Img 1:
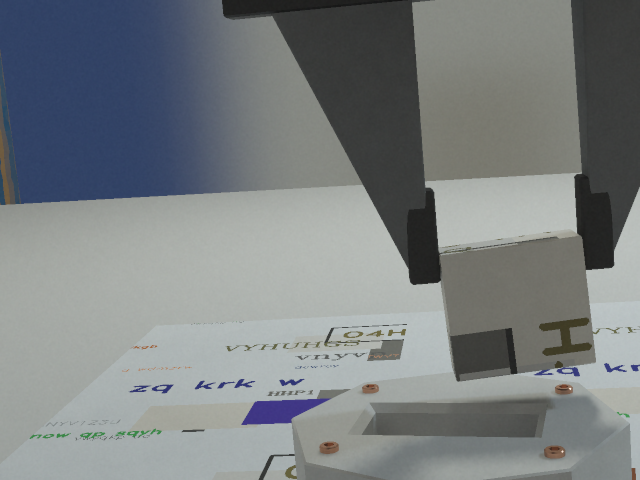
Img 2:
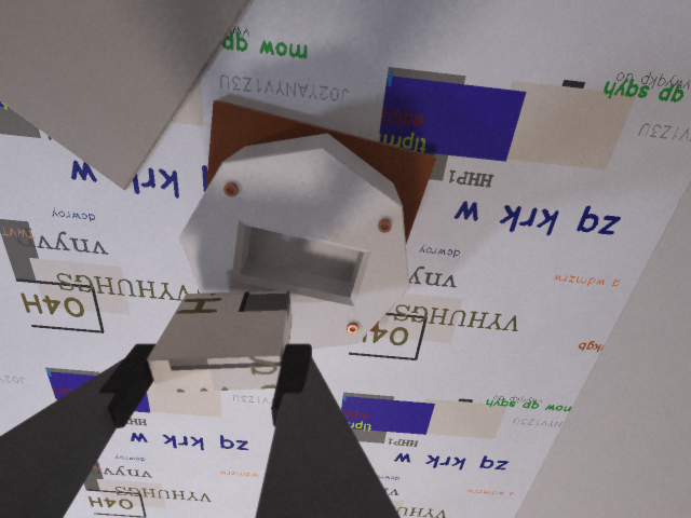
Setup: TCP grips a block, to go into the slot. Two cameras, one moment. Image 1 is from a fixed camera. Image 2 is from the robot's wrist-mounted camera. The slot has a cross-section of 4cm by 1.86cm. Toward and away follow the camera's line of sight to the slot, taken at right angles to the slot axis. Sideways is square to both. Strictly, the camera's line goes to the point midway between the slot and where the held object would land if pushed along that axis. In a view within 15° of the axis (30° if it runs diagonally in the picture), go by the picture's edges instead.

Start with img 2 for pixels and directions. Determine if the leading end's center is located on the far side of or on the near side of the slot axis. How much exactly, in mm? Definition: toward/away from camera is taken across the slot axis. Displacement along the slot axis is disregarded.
17.7 mm to the far side
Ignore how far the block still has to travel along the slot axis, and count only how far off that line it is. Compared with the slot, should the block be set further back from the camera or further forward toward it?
Further forward
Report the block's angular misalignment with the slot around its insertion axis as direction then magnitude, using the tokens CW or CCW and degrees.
CCW 14
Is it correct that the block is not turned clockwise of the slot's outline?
Yes
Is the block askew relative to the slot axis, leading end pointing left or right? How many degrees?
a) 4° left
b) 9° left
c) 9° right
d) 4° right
a
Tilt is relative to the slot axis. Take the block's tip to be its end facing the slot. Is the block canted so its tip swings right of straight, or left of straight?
Left
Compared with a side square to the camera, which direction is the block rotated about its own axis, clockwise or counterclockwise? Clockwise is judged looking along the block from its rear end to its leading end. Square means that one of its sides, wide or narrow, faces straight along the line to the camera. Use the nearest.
counterclockwise
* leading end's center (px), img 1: (522, 366)
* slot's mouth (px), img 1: (449, 418)
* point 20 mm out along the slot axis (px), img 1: (443, 336)
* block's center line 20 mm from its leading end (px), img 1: (512, 286)
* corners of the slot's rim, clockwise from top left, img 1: (375, 405), (538, 406), (533, 434), (357, 431)
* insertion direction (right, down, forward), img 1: [0.08, 0.98, 0.17]
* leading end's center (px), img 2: (240, 306)
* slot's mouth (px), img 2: (299, 265)
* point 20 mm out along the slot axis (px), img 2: (291, 297)
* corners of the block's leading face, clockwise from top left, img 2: (186, 293), (289, 290), (292, 319), (193, 322)
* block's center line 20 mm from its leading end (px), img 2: (227, 346)
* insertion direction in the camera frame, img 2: [0.01, -0.44, 0.90]
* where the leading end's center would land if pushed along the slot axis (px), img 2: (246, 293)
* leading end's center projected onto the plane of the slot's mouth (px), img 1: (524, 397)
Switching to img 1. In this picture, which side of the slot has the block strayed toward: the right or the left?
It has strayed toward the right.
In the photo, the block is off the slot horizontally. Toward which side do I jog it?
The left side
